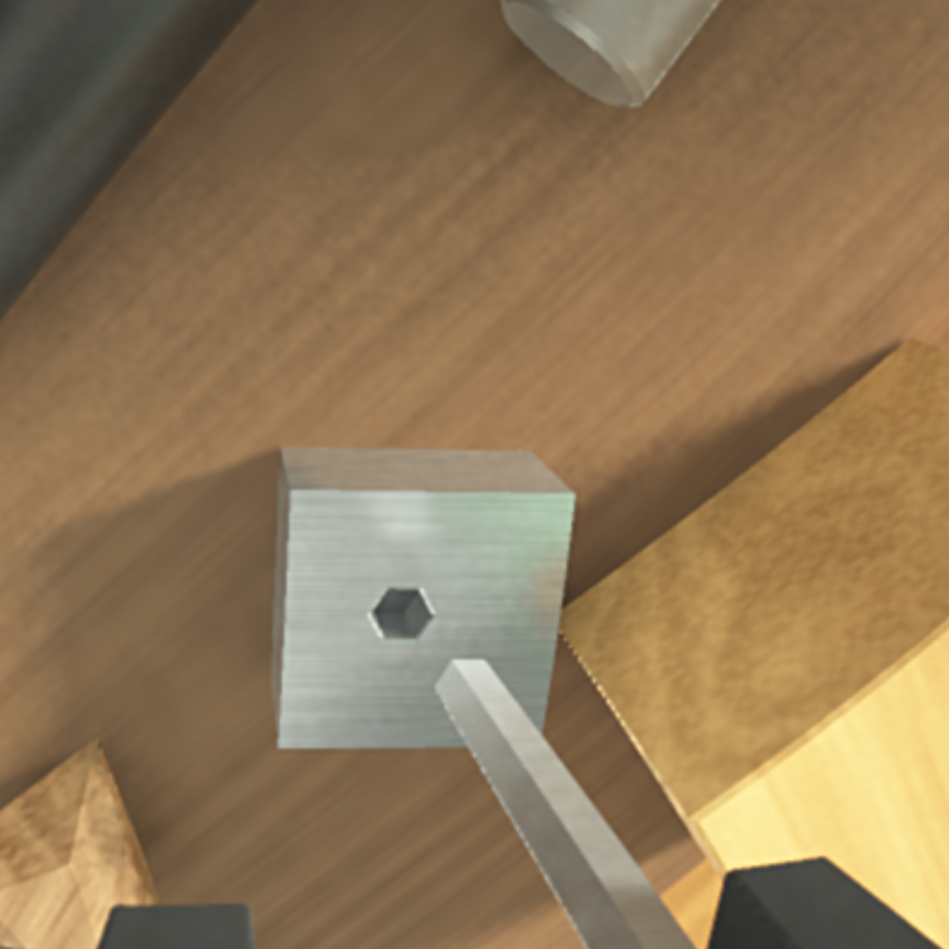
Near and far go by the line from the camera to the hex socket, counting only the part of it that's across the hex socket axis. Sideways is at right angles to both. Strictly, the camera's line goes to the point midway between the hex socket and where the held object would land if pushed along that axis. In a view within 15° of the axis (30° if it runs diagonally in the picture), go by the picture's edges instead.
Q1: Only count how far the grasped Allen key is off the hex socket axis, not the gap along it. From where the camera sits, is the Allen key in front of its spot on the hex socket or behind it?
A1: behind

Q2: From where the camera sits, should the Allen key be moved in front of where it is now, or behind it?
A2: in front

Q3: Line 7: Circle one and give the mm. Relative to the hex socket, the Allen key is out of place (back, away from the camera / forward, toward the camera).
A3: Back, away from the camera, 1.5 mm

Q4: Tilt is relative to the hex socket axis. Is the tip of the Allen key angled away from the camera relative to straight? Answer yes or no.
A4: yes

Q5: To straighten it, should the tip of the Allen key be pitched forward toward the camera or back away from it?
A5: The tip should be pitched forward toward the camera.

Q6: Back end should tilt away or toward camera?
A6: away

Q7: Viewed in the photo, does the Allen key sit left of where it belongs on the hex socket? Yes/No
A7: No

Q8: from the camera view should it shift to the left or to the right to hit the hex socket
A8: to the left

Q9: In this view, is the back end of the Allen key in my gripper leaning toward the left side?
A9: No

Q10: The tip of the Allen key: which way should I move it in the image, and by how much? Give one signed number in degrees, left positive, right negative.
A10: -4°
